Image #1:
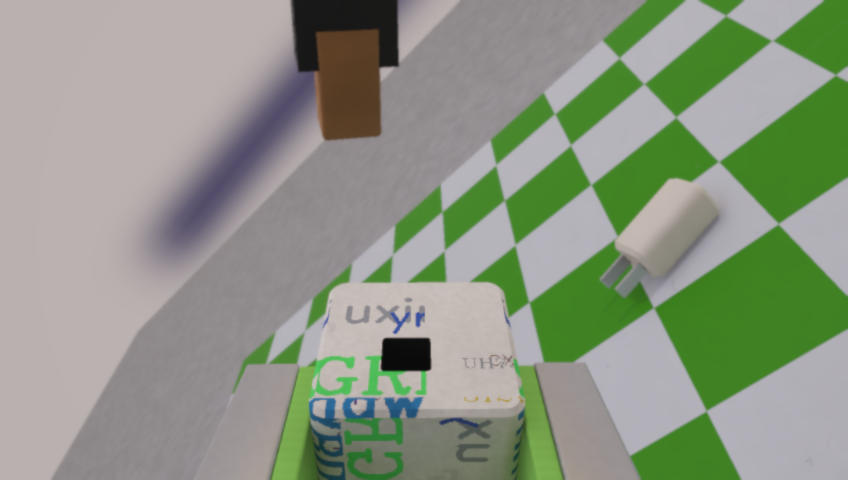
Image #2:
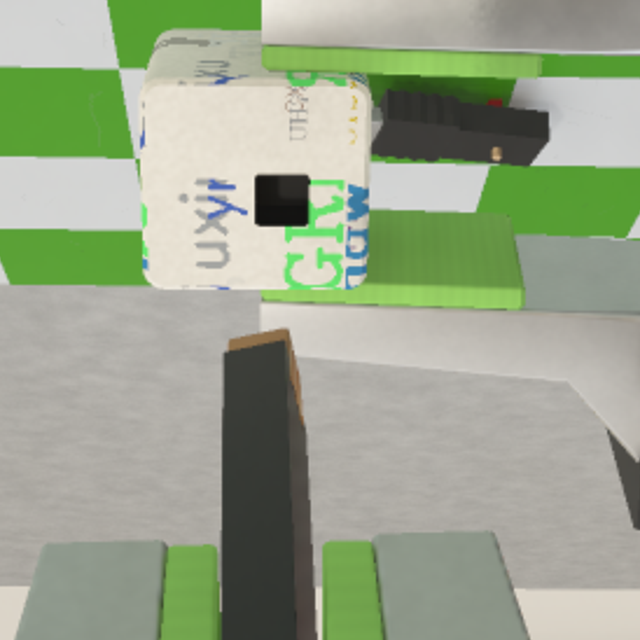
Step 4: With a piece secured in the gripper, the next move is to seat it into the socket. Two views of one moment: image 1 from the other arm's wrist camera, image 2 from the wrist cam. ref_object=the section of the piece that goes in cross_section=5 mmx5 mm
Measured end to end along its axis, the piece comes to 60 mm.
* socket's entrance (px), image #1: (406, 353)
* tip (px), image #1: (348, 127)
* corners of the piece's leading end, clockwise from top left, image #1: (317, 119), (372, 115), (382, 136), (323, 141)
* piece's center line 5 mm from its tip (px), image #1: (346, 71)
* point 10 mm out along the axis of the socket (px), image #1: (405, 276)
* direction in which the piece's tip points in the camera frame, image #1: [-0.02, 0.84, 0.54]
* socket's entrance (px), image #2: (282, 200)
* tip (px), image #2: (264, 359)
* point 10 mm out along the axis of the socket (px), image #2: (282, 238)
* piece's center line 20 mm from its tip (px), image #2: (267, 484)
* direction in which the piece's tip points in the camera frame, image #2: [-0.05, -0.33, 0.94]
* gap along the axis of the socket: 24.9 mm
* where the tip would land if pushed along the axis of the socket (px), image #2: (265, 246)
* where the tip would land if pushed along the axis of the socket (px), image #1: (362, 344)

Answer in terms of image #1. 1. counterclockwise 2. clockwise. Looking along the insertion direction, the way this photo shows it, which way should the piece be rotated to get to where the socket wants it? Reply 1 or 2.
2

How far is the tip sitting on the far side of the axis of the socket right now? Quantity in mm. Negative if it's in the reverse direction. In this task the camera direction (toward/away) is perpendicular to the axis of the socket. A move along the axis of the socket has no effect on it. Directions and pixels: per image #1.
1.9

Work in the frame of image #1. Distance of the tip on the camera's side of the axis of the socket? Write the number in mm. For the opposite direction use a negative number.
-1.9

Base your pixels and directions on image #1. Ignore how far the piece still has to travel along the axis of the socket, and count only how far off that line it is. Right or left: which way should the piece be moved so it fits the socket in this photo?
right

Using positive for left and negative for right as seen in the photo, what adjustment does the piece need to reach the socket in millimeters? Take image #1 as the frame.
-4.6 mm
